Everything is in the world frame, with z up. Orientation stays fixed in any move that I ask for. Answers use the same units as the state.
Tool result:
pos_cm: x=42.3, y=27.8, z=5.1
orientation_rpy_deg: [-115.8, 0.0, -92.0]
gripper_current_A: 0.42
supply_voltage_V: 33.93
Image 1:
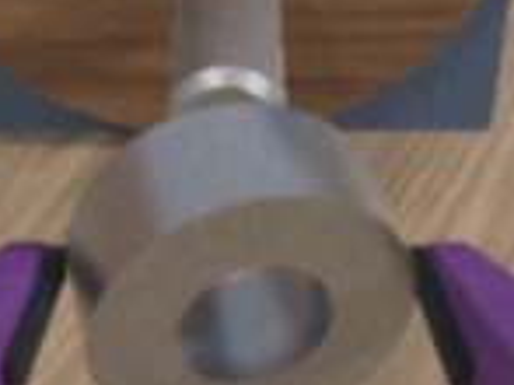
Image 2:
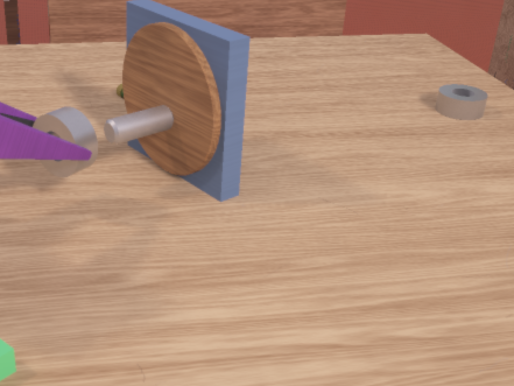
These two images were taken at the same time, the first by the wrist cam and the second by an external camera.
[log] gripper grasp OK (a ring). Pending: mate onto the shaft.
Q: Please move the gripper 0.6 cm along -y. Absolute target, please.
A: x=42.3, y=27.2, z=5.1
